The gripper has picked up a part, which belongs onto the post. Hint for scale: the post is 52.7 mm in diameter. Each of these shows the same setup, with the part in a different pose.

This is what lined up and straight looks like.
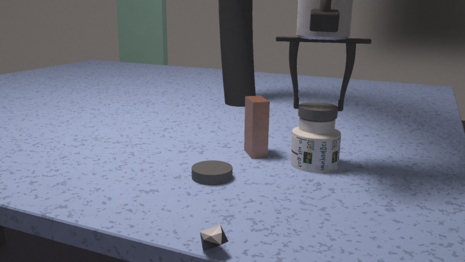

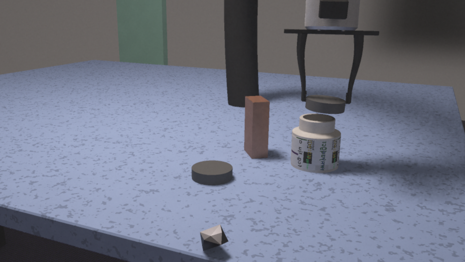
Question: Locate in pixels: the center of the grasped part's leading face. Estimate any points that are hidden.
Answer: [324, 109]
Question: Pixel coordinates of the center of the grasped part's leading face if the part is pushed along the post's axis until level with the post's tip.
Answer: [324, 117]
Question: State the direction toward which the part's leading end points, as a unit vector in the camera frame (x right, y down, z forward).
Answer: [-0.07, 0.96, 0.29]
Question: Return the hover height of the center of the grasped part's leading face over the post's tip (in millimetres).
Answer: 12.8 mm

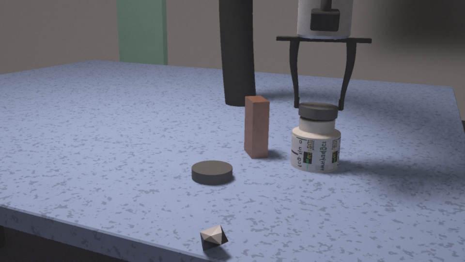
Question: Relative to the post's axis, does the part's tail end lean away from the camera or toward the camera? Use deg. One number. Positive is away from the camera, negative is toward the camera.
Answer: 2
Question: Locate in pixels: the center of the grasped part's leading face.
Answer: [317, 115]
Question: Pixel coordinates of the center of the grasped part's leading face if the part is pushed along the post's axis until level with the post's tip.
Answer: [317, 117]
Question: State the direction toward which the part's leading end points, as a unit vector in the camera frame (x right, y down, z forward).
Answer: [-0.05, 0.97, 0.25]
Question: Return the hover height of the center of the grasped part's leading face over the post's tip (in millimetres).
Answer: 2.9 mm

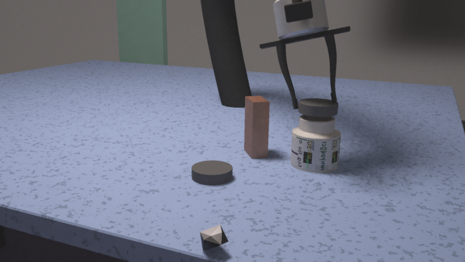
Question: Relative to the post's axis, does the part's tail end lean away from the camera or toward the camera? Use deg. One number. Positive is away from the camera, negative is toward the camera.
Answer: 0
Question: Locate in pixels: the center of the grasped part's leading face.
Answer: [317, 112]
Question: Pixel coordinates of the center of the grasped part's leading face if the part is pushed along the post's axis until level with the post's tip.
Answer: [317, 117]
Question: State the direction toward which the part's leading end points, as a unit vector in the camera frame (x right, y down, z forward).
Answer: [-0.01, 0.96, 0.28]
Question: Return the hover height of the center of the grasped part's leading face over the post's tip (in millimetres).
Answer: 8.1 mm

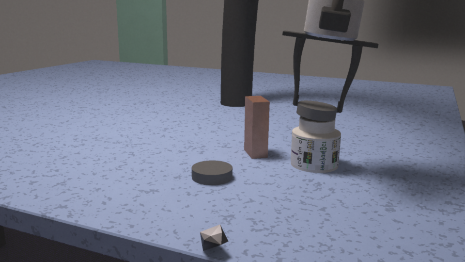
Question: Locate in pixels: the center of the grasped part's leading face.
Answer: [315, 115]
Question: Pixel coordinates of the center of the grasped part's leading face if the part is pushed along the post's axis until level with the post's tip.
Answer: [315, 118]
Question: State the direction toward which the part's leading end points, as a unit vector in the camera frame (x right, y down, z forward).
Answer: [-0.12, 0.95, 0.29]
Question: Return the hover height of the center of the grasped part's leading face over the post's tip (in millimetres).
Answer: 4.6 mm
